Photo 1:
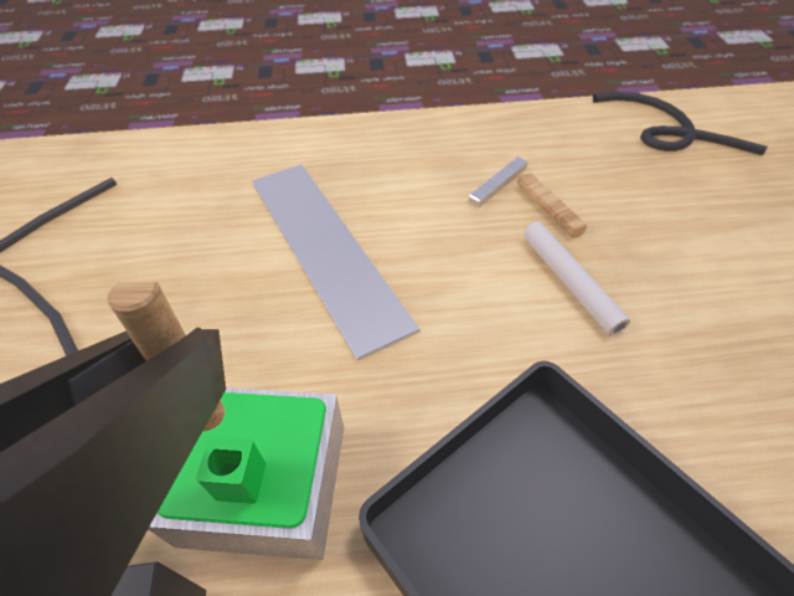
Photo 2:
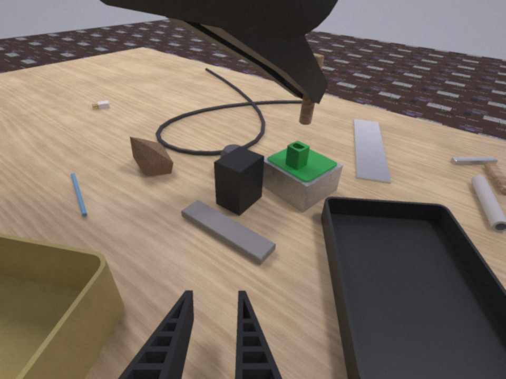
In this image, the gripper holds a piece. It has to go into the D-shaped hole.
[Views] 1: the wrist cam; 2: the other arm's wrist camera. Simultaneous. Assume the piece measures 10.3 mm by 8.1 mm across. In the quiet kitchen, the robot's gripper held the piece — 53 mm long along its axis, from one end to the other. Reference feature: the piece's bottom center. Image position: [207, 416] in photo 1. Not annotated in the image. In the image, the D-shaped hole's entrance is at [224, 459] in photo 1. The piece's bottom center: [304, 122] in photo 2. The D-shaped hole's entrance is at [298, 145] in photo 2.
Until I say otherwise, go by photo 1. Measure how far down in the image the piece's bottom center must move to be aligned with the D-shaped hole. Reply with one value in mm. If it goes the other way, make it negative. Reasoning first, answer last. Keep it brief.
Bottom at [207, 416], D-shaped hole at [224, 459]
Gap along the axis ≈ 19.9 mm
Pushed straight in, it lands at [227, 444]
Its miss has a component of 14.9 px up in the image
Scale that way ≈ 3.16 px/mm
Offset = 14.9 / 3.16 = 4.7 mm
Answer: 4.7
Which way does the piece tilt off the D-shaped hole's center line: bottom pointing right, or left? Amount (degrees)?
0°
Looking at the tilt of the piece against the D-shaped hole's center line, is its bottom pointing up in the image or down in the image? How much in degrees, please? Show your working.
Bottom at [207, 416]
50 mm back along its center line: [137, 299]
If it were straight, that would be at [132, 308]
The difference has a component of 10.1 px up in the image
At about 4.04 px/mm, that's 10.1 / 4.04 = 2.5 mm
Its top leans asin(2.5 / 50) = 3° that way, so its bottom points down in the image
Answer: 3° down
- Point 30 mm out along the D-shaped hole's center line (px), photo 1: [192, 415]
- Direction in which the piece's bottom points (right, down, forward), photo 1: [0.01, 0.66, 0.75]
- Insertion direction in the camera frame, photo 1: [0.02, 0.62, 0.78]
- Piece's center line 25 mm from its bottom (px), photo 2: [310, 92]
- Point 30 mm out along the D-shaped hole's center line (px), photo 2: [303, 112]
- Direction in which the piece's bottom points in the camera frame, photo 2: [-0.07, 0.81, 0.58]
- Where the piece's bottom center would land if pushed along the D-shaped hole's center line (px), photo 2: [301, 144]
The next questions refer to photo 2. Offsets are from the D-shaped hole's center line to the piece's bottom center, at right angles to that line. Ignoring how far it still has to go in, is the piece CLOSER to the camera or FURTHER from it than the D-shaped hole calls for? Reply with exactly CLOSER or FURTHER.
FURTHER
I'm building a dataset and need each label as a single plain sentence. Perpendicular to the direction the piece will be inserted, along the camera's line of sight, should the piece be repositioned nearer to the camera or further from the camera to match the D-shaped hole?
It should be repositioned nearer to the camera.
